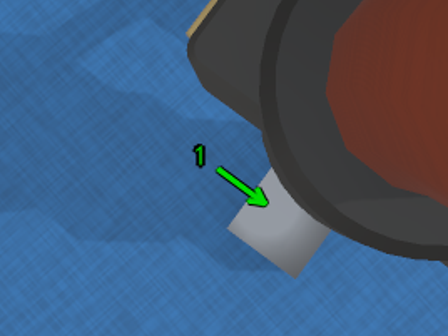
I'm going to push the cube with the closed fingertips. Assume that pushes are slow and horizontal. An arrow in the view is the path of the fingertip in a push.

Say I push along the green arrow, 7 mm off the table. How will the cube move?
It slides along with almost no turn.
